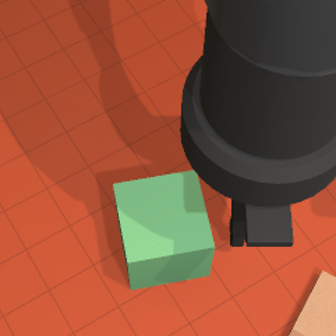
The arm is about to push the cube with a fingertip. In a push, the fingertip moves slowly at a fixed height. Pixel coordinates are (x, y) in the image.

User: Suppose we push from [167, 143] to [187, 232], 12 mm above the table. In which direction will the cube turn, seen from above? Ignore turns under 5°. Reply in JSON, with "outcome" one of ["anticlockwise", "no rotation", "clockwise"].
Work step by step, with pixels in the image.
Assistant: In the image, it goes mostly down.
The center of mass is at [162, 231]. Projected to the push's height, it's at [162, 239].
The push's line passes right of the center of mass.
Pushing down, right of the center of mass, turns it clockwise.
Answer: {"outcome": "clockwise"}
